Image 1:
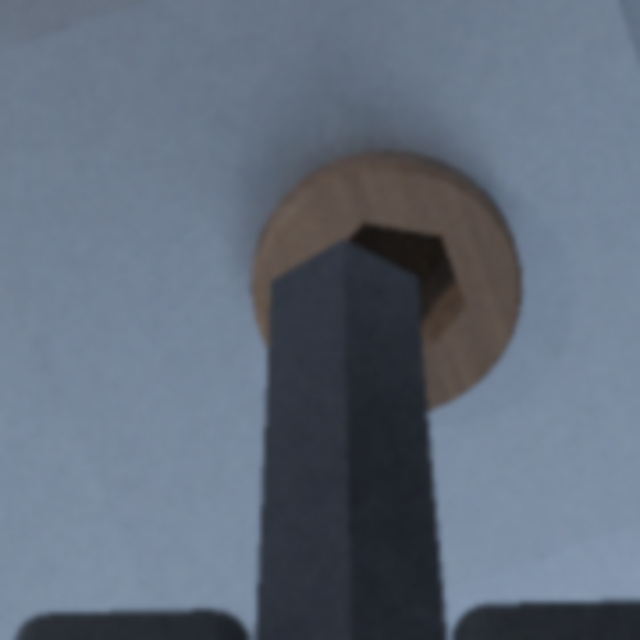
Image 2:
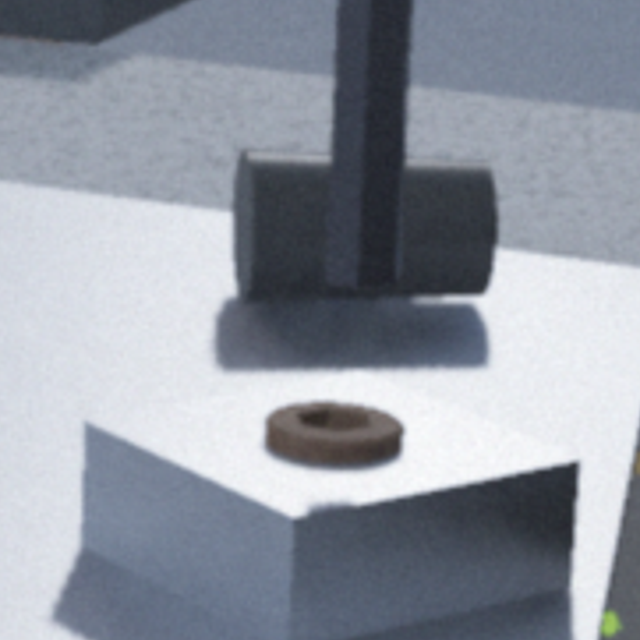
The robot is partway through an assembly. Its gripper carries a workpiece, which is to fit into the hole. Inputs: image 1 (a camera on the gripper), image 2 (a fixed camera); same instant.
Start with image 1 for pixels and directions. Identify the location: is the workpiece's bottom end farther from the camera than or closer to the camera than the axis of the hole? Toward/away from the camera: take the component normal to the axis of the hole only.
Closer
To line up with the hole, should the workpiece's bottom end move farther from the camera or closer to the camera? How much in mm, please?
Farther, 4 mm
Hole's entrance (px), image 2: (334, 419)
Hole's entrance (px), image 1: (388, 294)
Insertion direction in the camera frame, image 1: [-0.06, -0.30, 0.95]
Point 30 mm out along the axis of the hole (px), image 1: (435, 513)
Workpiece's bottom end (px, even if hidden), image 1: (344, 315)
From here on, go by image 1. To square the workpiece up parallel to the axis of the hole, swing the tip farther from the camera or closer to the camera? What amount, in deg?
Closer, 1°
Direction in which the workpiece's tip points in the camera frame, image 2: [-0.02, 0.98, 0.20]
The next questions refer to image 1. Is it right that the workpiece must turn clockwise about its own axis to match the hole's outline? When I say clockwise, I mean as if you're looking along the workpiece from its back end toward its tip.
No
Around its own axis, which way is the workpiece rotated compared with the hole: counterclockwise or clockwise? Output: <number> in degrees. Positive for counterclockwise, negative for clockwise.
-18
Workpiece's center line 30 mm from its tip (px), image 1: (349, 555)
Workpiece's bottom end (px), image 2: (362, 283)
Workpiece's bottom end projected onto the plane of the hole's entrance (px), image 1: (330, 233)
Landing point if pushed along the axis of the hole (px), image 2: (355, 409)
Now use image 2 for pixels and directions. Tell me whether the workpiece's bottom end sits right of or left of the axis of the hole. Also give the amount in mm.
Right, 2 mm
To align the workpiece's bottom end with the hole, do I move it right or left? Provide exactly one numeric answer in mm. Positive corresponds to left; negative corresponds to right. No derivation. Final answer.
+2
